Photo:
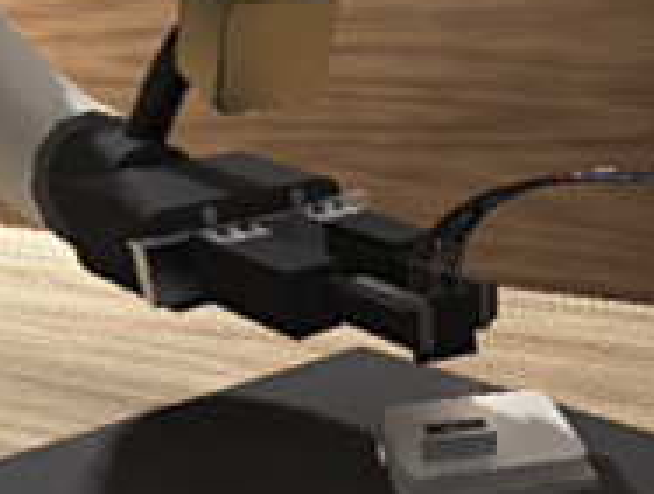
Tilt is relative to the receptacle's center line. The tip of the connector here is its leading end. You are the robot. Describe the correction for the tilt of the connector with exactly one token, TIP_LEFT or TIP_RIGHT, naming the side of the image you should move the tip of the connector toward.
TIP_LEFT
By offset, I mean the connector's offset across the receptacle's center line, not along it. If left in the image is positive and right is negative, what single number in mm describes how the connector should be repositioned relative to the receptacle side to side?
-1.9 mm
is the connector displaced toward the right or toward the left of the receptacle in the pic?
toward the left
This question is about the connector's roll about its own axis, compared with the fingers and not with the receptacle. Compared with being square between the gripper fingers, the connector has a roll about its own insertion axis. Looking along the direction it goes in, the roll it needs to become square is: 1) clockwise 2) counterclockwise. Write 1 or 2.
2
